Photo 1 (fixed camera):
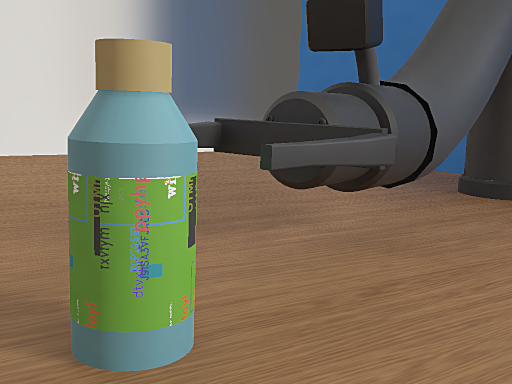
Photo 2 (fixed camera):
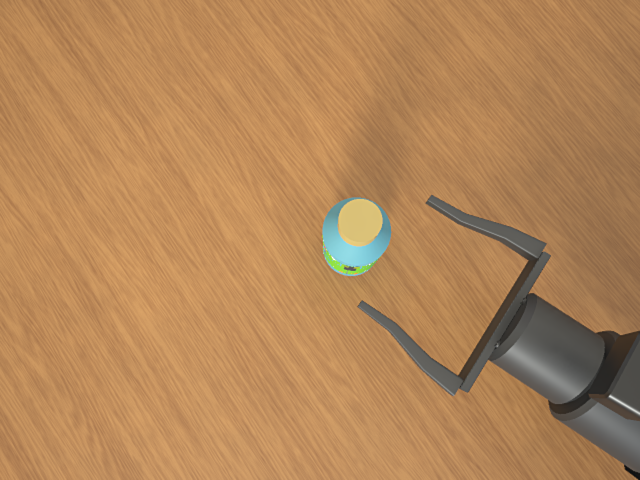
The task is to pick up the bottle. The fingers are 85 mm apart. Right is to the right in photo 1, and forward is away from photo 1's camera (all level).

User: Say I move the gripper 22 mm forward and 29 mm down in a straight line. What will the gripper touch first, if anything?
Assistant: Nothing
